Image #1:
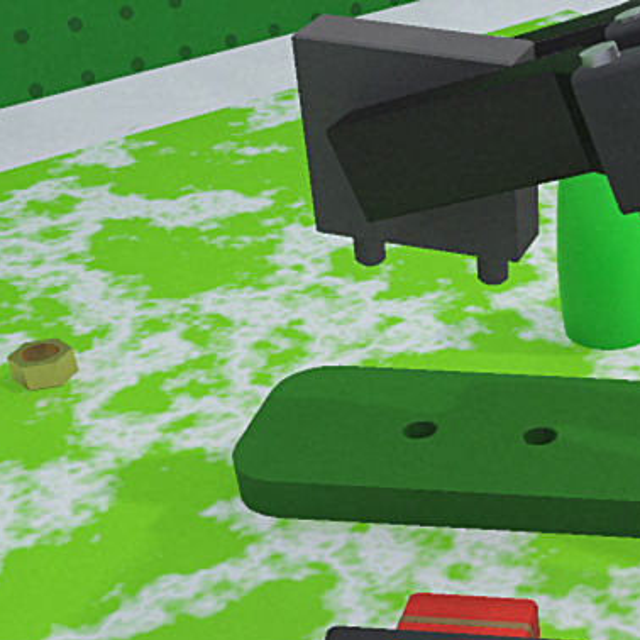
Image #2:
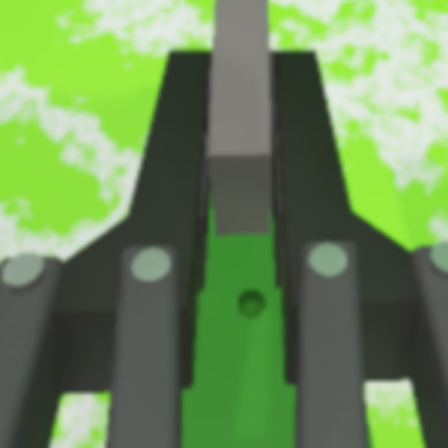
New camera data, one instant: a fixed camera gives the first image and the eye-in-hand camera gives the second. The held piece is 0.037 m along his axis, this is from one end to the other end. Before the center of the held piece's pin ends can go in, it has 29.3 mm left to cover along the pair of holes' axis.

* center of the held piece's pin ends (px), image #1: (431, 270)
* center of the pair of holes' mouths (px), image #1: (479, 432)
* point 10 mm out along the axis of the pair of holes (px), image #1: (474, 380)
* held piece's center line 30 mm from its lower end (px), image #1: (417, 84)
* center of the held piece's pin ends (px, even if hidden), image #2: (244, 161)
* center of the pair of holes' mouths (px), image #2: (244, 252)
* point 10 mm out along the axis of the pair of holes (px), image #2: (245, 232)
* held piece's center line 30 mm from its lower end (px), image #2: (241, 80)
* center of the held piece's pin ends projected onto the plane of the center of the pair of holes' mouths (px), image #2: (244, 227)
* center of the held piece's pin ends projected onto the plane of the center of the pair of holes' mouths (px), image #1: (449, 428)
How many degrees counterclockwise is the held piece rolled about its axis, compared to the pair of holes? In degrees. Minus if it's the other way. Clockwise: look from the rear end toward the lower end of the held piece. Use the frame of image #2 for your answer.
-8
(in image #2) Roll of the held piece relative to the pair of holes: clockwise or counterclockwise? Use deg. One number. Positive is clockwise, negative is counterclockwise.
8
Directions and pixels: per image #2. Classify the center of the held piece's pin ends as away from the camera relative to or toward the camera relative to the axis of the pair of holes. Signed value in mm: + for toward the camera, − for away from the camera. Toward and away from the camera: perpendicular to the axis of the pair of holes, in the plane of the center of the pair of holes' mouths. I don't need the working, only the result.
-5.2
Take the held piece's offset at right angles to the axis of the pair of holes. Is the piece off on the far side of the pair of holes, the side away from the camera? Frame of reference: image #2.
Yes
